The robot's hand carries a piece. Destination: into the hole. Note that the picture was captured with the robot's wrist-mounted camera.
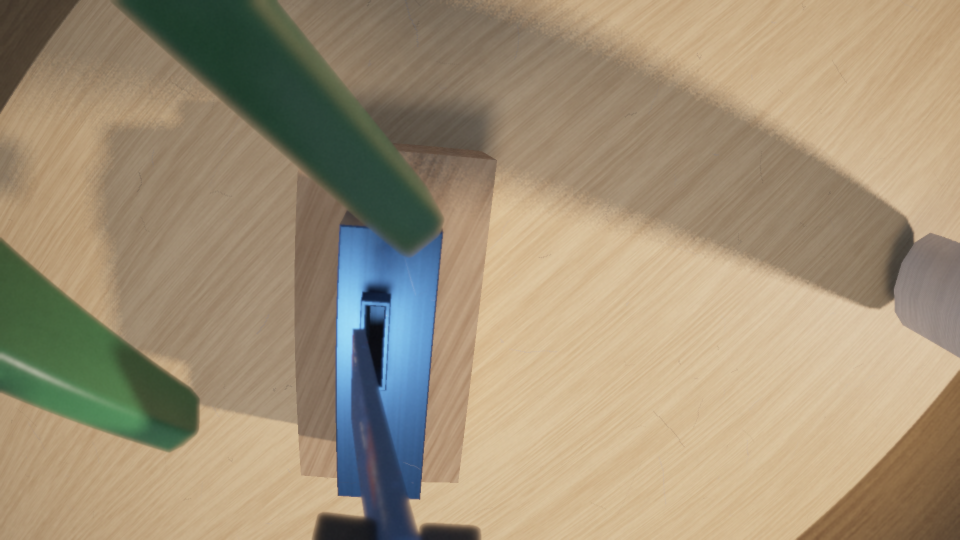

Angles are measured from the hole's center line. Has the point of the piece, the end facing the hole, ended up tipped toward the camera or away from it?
Away from it
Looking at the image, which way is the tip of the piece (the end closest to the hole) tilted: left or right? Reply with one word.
left
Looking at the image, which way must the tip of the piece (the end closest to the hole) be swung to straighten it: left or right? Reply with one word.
right
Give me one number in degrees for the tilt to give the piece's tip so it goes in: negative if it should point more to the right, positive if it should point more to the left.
-6°
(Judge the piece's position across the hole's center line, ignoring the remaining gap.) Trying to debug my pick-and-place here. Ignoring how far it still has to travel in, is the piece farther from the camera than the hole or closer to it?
Closer
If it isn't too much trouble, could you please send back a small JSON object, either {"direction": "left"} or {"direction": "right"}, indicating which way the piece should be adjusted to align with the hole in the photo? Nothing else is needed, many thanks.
{"direction": "right"}
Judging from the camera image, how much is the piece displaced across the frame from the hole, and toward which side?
3.7 mm toward the left
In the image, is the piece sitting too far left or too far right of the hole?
Left
